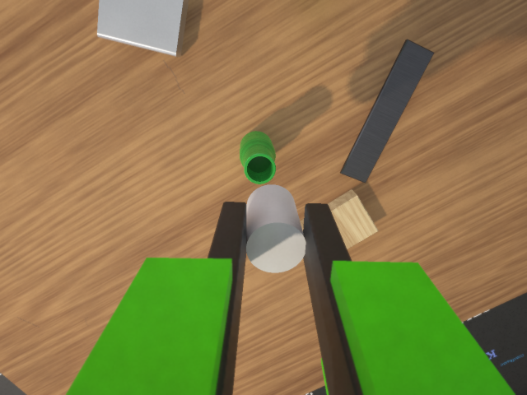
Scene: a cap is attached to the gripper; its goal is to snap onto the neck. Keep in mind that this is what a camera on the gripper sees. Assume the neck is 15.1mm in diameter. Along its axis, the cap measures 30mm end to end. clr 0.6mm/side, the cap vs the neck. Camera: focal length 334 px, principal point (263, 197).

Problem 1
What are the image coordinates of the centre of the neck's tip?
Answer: (260, 169)

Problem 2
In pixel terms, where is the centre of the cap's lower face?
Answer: (270, 206)

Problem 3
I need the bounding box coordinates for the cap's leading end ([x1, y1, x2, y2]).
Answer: [246, 184, 294, 227]

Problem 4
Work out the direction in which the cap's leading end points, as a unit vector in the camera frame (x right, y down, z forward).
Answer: [-0.04, -0.43, 0.90]

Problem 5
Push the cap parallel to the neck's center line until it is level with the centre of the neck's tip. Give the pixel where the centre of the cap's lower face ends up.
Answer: (266, 184)

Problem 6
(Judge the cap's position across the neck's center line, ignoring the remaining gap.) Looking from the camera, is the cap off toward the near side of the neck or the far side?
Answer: Far side

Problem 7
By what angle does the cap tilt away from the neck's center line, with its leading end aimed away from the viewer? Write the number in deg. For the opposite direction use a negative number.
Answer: -5

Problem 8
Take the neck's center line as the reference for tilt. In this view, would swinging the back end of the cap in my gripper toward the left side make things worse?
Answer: Yes

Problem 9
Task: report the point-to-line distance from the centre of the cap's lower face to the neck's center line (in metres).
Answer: 0.0084 m
